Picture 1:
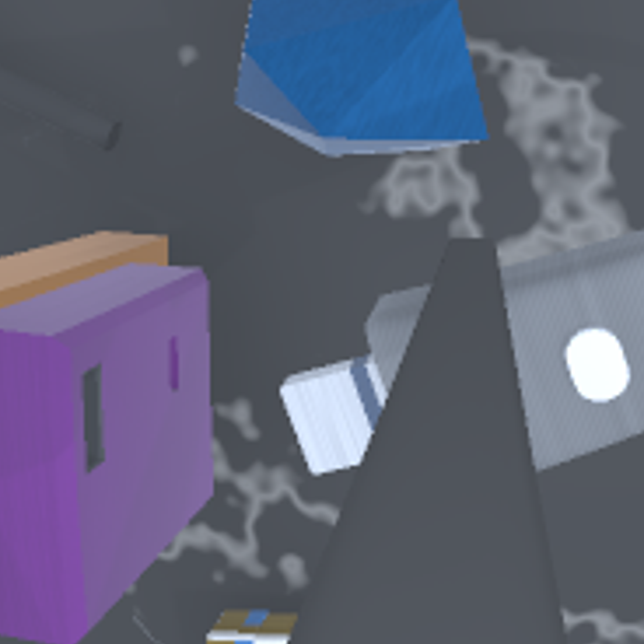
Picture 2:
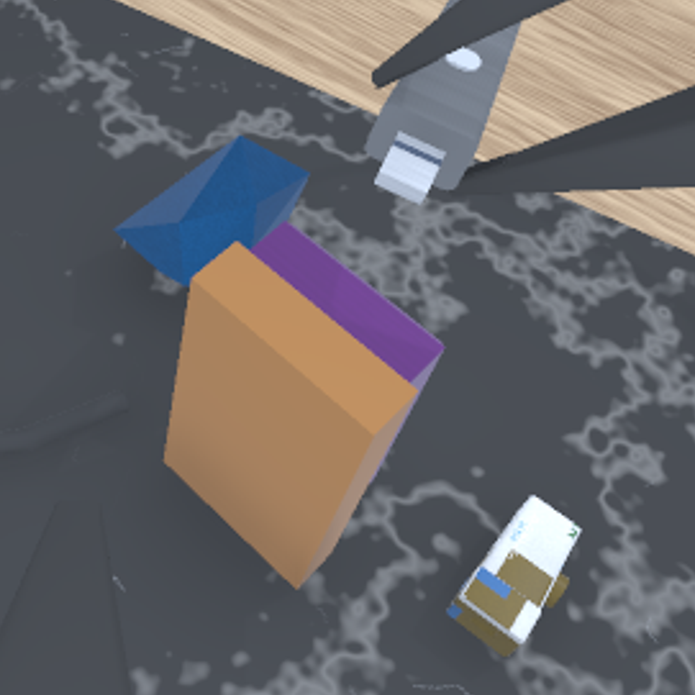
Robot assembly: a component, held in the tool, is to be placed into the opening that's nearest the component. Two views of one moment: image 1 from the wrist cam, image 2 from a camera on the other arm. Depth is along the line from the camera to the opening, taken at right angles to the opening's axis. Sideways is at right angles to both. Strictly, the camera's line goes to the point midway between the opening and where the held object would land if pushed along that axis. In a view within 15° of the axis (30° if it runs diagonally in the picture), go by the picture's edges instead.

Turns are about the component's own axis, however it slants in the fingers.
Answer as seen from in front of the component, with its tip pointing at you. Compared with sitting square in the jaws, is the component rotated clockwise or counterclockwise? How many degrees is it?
30 degrees counterclockwise

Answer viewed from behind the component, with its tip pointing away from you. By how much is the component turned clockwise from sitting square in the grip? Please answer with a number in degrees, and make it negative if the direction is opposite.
30

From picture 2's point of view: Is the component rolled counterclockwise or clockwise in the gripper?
counterclockwise
